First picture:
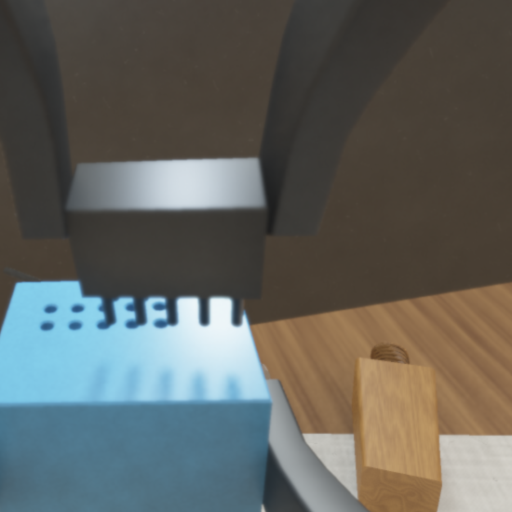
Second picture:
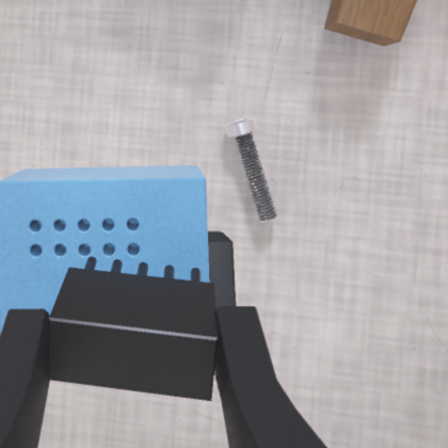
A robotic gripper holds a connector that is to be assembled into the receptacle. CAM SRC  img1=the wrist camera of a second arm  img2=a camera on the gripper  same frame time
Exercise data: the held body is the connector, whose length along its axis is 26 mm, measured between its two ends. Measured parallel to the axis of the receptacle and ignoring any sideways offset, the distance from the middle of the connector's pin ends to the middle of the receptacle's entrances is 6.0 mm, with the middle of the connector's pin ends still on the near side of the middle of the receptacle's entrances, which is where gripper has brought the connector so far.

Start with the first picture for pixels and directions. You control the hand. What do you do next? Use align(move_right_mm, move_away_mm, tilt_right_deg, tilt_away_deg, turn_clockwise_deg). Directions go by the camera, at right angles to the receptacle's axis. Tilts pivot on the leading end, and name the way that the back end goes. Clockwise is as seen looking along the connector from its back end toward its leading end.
align(-12.0, 6.9, 4, 14, -6)
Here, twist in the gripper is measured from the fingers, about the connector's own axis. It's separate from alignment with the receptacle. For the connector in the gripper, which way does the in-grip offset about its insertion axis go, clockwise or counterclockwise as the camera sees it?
clockwise
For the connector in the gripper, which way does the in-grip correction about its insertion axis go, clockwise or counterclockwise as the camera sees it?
counterclockwise
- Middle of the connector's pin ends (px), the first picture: (173, 309)
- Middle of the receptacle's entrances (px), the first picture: (104, 315)
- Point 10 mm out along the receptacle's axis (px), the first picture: (101, 268)
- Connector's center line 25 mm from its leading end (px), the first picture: (164, 190)
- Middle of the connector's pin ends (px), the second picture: (142, 278)
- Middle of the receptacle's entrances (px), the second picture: (83, 238)
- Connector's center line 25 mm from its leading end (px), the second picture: (130, 355)
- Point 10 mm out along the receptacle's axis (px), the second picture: (78, 248)
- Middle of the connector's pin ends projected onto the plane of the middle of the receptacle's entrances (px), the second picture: (143, 271)
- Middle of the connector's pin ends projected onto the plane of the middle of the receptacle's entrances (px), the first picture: (173, 338)
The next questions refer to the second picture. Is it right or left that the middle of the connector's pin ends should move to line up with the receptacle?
Left
